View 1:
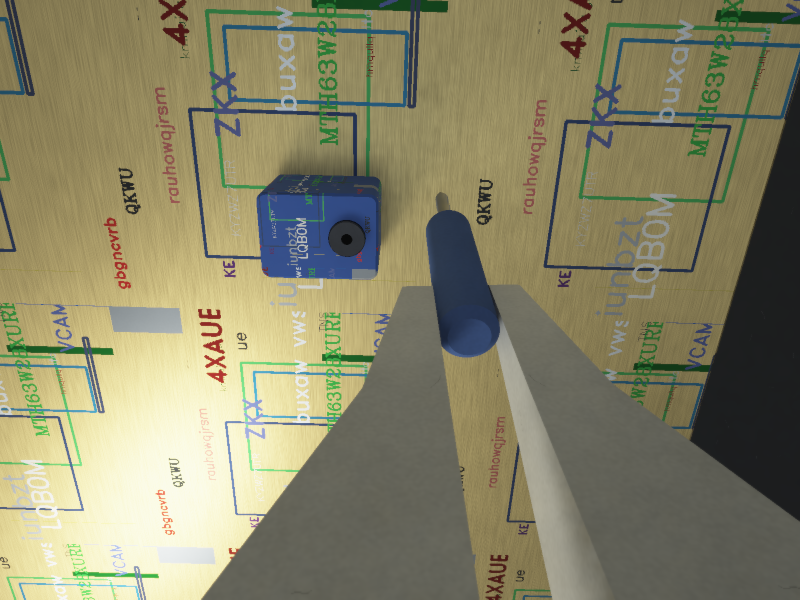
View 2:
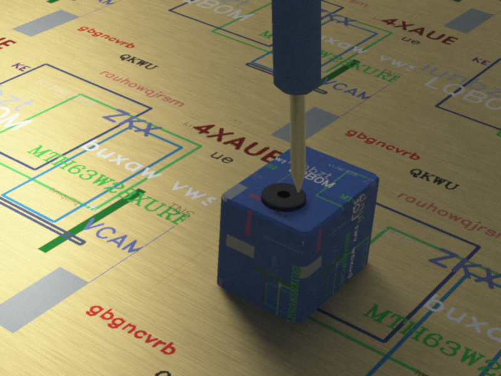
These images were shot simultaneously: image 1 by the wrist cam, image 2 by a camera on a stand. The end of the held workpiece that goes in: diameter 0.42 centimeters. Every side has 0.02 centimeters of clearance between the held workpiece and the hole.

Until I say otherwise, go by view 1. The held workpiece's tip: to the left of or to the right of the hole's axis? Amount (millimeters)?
34.9 mm right
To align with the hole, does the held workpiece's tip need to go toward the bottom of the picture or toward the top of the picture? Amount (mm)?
25.2 mm down
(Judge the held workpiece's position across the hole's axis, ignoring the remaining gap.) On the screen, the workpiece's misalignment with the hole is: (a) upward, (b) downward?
(a) upward
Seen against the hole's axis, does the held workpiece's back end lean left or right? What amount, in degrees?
0°
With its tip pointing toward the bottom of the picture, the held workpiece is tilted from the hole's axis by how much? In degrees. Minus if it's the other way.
-6
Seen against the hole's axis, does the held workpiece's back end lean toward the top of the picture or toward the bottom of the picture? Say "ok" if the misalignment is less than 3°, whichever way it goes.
down
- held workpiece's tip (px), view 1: (440, 192)
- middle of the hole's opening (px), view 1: (346, 239)
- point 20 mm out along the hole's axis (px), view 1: (341, 255)
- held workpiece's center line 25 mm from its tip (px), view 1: (445, 220)
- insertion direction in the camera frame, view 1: [0.00, -0.41, 0.91]
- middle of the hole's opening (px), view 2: (283, 194)
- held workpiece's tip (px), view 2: (298, 191)
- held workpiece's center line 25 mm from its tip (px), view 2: (297, 110)
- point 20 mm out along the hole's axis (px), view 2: (288, 141)
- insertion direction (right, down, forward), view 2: [-0.06, 0.85, 0.53]
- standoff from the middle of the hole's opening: 28.3 mm
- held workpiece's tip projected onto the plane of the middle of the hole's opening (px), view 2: (290, 272)
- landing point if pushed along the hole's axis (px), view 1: (435, 176)
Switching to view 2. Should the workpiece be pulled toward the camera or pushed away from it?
pushed
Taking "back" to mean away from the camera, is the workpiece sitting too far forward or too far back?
too far forward
